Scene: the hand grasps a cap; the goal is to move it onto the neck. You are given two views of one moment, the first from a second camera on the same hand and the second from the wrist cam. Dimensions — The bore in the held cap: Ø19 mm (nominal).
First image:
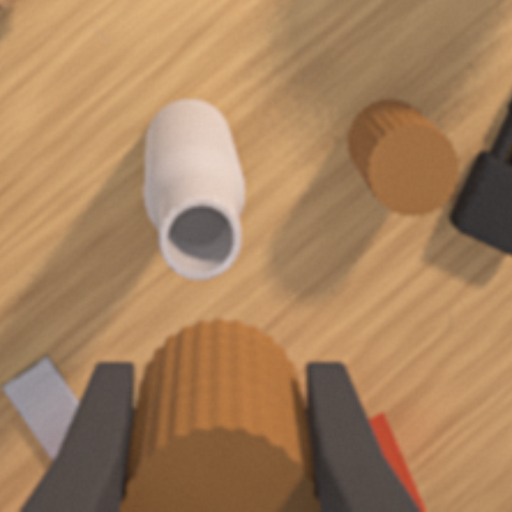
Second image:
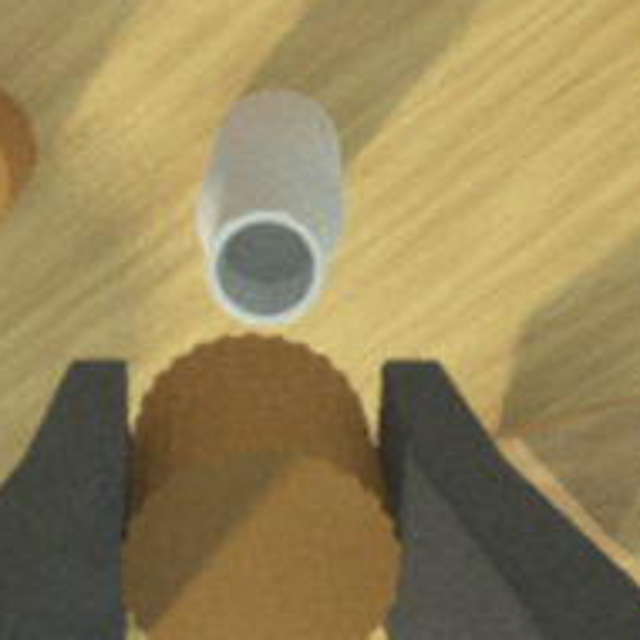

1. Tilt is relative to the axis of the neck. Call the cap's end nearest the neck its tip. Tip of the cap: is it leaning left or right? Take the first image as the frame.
Right.
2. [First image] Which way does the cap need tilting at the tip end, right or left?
Left
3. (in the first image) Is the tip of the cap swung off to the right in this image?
Yes.
